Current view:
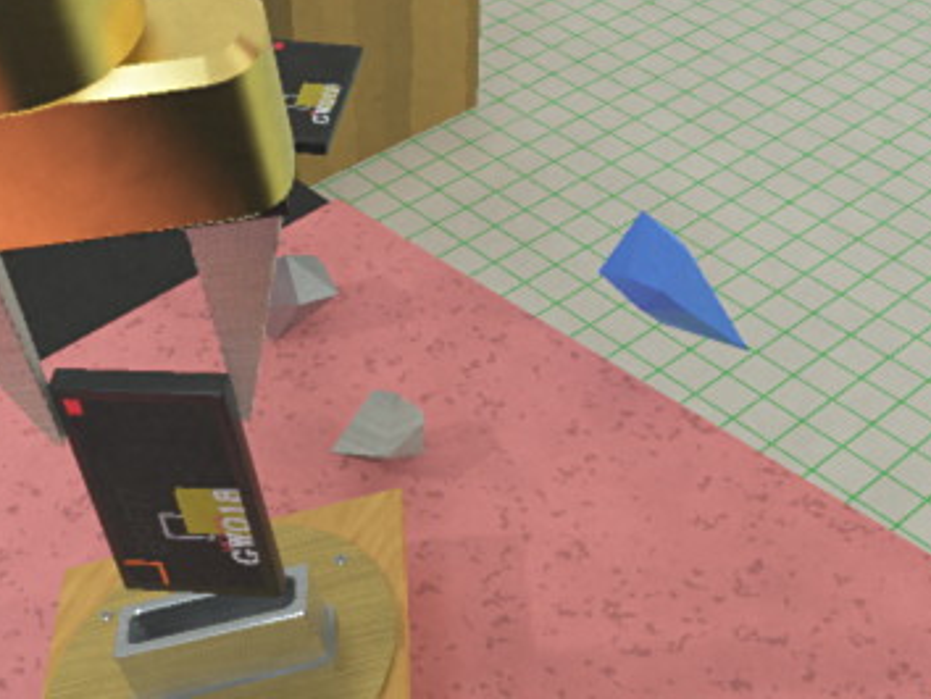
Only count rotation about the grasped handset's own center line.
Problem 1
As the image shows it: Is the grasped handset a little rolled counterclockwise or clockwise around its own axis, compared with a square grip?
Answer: clockwise
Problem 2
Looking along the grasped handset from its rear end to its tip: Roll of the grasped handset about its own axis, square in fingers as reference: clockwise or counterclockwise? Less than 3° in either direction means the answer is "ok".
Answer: clockwise
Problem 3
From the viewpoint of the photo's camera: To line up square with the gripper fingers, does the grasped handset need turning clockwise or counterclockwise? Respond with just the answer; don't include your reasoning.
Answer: counterclockwise
